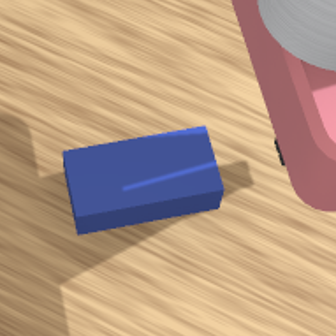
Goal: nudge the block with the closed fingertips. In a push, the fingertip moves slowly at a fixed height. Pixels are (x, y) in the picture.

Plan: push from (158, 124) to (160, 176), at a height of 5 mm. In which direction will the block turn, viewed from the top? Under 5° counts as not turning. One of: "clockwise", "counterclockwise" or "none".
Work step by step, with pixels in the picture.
In the picture, it goes mostly down.
The center of mass is at (141, 180). Projected to the push's height, it's at (141, 185).
The push's line passes right of the center of mass.
Pushing down, right of the center of mass, turns it clockwise.
Answer: clockwise
